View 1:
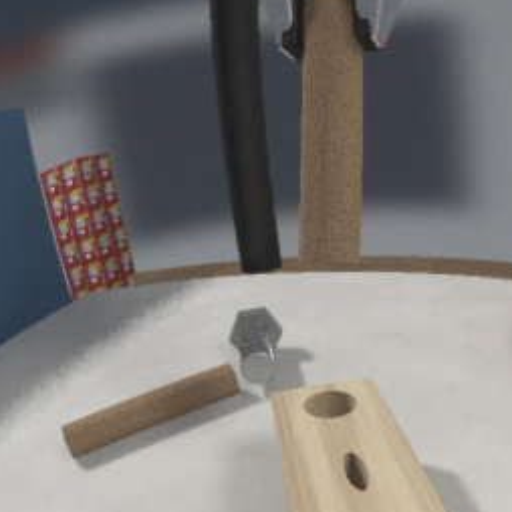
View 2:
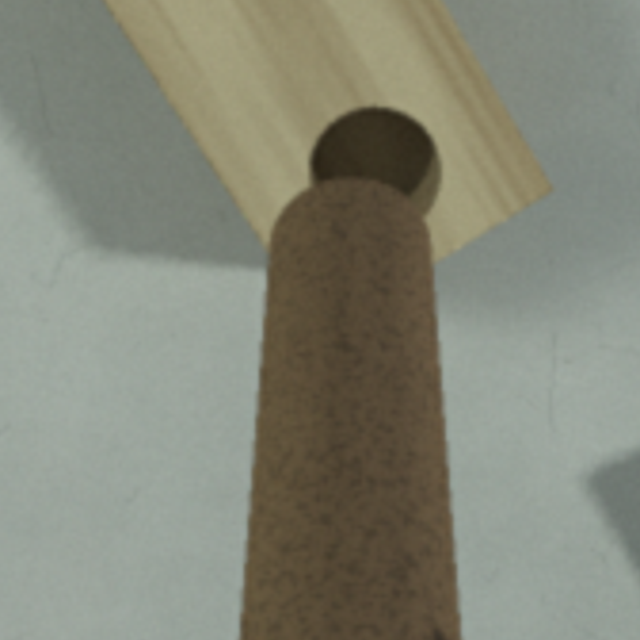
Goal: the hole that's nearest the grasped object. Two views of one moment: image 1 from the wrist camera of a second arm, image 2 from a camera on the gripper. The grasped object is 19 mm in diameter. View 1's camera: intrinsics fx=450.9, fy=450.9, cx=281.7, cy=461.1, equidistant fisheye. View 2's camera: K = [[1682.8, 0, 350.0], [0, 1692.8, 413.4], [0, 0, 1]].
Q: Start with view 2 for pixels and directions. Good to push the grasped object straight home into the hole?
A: No. Swing the grasped object's rear end 18 degrees up in the image, pivoting on its tip. Shift the grasped object 4 mm right. Then slide it straight in.
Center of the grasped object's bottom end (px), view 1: (329, 263)
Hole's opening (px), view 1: (330, 403)
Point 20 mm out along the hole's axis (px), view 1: (325, 354)
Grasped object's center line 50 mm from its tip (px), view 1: (332, 116)
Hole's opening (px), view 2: (374, 174)
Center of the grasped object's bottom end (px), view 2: (350, 250)
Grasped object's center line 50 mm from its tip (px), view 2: (350, 525)
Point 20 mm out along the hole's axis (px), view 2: (379, 200)
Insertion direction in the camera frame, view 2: [-0.02, -0.31, 0.95]
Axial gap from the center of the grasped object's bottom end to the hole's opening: 52 mm
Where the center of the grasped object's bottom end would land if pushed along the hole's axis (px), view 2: (344, 171)
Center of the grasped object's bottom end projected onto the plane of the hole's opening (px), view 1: (341, 406)

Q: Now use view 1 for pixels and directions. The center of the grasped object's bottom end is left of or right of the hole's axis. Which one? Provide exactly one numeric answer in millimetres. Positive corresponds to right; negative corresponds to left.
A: +4

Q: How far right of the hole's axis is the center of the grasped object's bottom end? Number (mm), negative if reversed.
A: +4
